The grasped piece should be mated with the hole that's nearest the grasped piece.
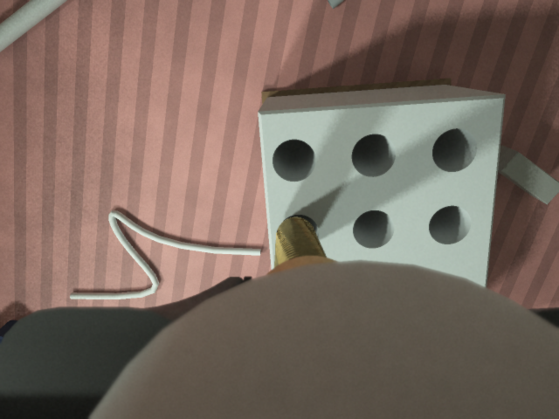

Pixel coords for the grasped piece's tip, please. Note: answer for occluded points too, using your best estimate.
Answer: (295, 235)
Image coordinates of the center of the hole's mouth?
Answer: (298, 233)
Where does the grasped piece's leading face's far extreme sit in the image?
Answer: (296, 253)
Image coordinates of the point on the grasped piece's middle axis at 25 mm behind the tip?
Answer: (297, 246)
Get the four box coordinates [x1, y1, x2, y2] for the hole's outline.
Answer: [278, 214, 318, 252]
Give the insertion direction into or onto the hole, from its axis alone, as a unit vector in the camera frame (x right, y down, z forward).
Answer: [0.03, -0.33, 0.94]
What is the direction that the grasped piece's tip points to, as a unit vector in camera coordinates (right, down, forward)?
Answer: [0.00, -0.13, 0.99]
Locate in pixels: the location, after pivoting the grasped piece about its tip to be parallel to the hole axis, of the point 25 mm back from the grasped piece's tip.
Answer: (295, 257)
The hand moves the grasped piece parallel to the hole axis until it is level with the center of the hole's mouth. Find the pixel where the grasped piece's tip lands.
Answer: (295, 231)
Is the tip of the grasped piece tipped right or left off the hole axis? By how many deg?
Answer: 2° left
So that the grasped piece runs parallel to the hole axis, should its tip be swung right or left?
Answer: Right
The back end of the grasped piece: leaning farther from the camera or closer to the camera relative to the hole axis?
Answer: Closer
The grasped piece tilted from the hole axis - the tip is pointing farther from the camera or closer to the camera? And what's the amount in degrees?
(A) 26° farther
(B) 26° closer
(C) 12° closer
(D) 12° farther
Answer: D
